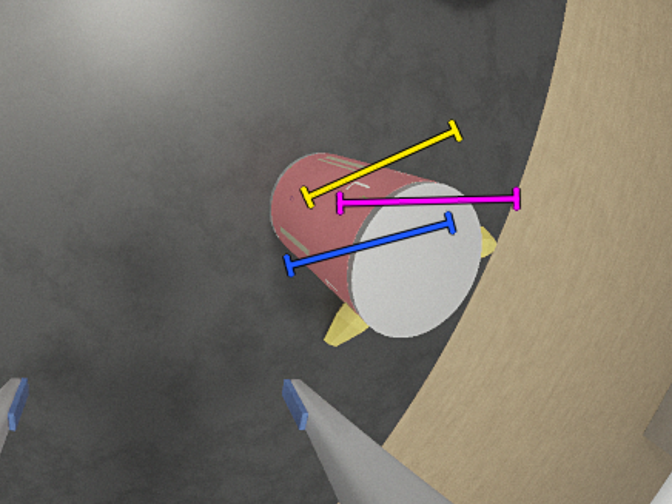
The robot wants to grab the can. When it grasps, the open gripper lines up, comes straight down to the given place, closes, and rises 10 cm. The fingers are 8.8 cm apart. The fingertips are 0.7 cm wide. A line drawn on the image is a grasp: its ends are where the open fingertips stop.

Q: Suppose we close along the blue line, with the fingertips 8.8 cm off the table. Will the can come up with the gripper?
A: Yes
